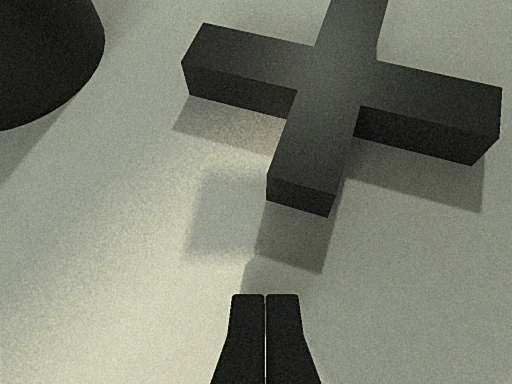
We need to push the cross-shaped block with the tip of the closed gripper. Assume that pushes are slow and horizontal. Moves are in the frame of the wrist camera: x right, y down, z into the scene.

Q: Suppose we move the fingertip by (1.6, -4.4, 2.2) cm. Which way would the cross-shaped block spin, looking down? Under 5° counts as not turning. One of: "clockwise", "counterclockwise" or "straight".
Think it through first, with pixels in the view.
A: The push goes from (265, 306) to (309, 155).
In the view, it goes mostly up.
The center of mass is at (332, 91). Projected to the push's height, it's at (330, 99).
The push's line passes through the center of mass.
Pushing up, through the center of mass, slides it with almost no turn.
Answer: straight

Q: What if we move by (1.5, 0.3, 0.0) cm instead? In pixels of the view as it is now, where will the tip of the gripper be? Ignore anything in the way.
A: (317, 316)
